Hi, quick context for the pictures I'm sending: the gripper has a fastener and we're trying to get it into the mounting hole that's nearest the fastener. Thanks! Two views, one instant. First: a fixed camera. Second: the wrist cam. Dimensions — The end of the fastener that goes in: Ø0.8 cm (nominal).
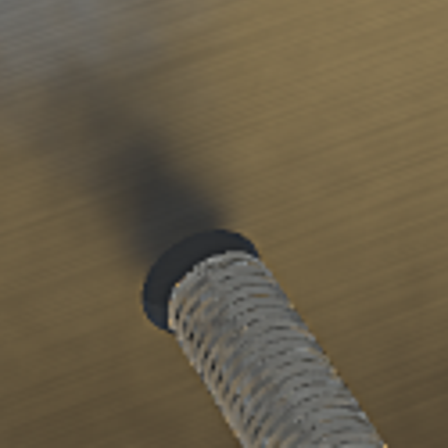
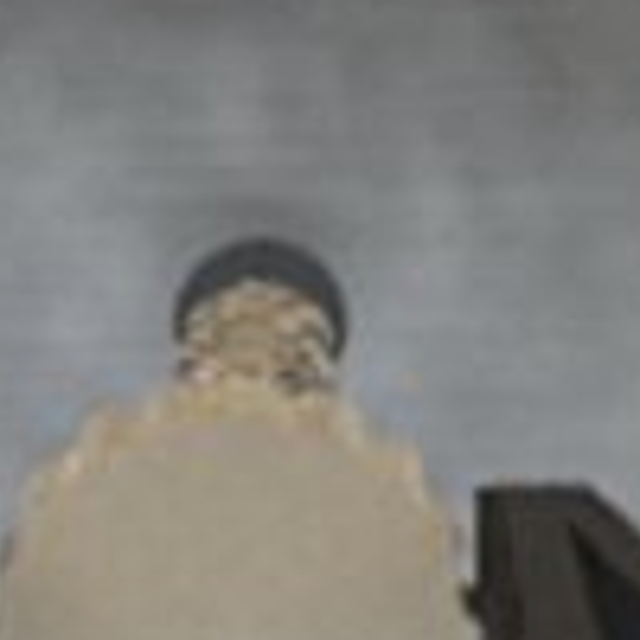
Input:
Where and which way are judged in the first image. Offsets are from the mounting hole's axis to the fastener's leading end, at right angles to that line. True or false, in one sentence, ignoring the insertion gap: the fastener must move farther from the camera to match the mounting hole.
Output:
True, it must move farther from the camera.

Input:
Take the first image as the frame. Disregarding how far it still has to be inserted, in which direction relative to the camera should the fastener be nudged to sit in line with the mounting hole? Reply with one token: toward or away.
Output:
away
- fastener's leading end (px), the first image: [218, 296]
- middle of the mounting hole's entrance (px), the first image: [201, 282]
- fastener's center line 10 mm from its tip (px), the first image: [272, 381]
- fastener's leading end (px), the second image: [257, 357]
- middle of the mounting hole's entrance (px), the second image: [260, 324]
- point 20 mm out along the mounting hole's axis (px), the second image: [263, 425]
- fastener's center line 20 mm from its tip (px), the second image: [247, 464]
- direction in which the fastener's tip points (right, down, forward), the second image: [0.01, -0.29, 0.96]
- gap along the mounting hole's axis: 3 mm
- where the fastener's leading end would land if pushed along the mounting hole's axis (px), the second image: [257, 343]
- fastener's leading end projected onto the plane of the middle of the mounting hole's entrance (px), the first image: [203, 270]
